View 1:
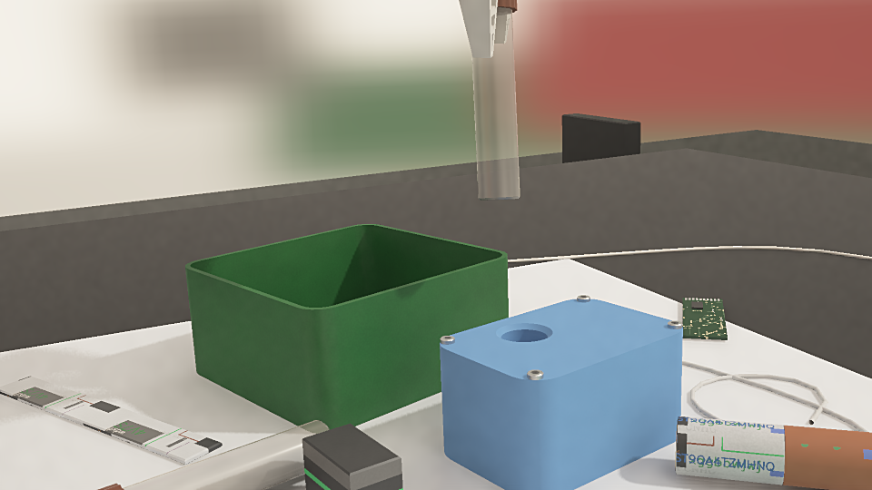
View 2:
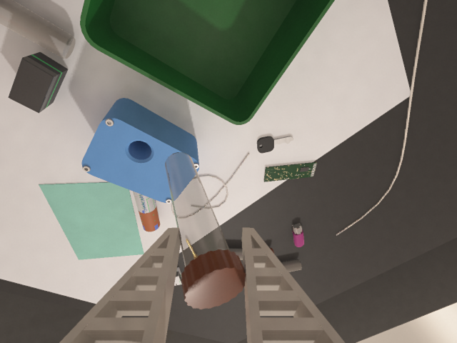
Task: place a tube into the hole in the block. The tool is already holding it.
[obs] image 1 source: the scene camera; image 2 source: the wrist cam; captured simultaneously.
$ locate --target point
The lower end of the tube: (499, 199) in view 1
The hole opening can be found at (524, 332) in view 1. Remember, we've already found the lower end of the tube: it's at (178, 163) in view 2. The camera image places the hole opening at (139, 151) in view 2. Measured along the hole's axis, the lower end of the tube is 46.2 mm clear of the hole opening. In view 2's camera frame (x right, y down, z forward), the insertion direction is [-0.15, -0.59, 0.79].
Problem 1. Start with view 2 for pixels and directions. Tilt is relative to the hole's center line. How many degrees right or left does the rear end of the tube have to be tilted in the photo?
8° left.
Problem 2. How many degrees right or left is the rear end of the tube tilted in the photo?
8° right.
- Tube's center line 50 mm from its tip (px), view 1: (494, 79)
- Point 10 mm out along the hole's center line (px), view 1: (523, 308)
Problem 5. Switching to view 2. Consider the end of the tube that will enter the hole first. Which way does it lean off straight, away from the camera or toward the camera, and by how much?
Away from the camera, 6°
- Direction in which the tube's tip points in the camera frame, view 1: [0.05, 1.00, 0.06]
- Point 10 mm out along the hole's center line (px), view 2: (137, 158)
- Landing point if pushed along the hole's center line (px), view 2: (179, 131)
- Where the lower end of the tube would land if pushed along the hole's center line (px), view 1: (501, 304)
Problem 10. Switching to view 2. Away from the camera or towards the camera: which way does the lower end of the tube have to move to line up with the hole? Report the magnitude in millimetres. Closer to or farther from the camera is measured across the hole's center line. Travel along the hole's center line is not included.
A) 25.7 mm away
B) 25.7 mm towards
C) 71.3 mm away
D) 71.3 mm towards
A
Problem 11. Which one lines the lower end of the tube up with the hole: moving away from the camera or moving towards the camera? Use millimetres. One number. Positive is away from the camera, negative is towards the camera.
25.7
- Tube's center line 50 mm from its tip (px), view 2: (195, 217)
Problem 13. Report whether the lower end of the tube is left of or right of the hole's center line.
Right
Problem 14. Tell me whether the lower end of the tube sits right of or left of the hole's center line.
Right
